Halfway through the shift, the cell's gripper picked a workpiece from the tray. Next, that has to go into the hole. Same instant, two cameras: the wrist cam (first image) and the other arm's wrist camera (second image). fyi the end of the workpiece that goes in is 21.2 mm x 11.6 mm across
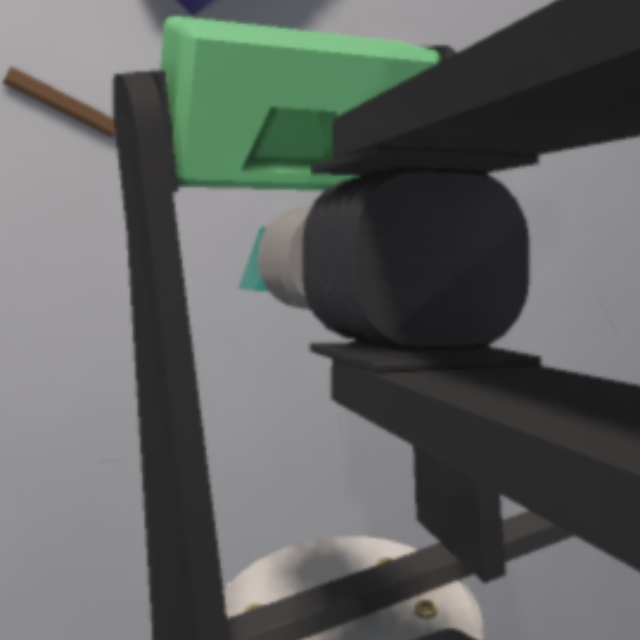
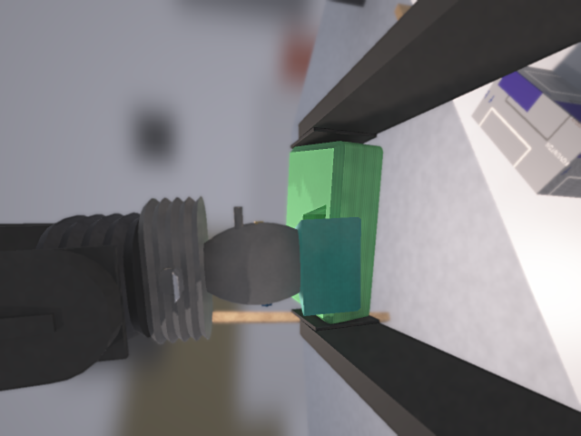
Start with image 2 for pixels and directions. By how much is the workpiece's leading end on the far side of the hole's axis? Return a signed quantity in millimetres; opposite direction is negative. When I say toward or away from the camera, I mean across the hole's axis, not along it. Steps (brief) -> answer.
Image 2: tip at [352, 257], hole at [312, 239]
Image 1: tip at [290, 257], hole at [299, 141]
Let g be the gap along the axis, d the offset away from image 2's camera, and s the offset downward in image 2
s ≈ 5.6 mm
In image 2 it looks -9.2 mm out along the axis: 0.84 g + 0.54 d - 0.02 s = -9.2
In image 1 it looks 10.3 mm out along the axis: 0.44 g - 0.6 d - 0.67 s = 10.3
Solving: g = 2.9 mm, d = -21.3 mm
Answer: -21.3

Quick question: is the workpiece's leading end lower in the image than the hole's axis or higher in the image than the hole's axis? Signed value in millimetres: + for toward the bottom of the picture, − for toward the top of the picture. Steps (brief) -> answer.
Tip at [352, 257], hole at [312, 239]
Gap along the axis ≈ 3.0 mm
Pushed straight in, it lands at [362, 256]
Its miss has a component of 20.9 px toward the bottom of the picture
Scale that way ≈ 3.71 px/mm
Offset = 20.9 / 3.71 = 5.6 mm
Answer: 5.6

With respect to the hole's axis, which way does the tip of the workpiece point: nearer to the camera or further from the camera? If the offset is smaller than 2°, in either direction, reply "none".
Nearer
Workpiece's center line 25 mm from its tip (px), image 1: [337, 258]
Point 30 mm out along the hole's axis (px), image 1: [371, 186]
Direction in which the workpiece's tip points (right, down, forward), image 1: [-0.33, 0.05, 0.94]
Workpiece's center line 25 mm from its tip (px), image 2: [245, 265]
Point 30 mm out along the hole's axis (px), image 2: [213, 245]
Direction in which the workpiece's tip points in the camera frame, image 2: [0.99, -0.05, 0.13]
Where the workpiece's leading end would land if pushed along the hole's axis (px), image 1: [285, 252]

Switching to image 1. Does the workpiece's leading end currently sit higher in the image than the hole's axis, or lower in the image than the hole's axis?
Lower

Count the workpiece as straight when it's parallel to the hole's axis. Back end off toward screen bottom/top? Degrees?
Toward screen top, 21°
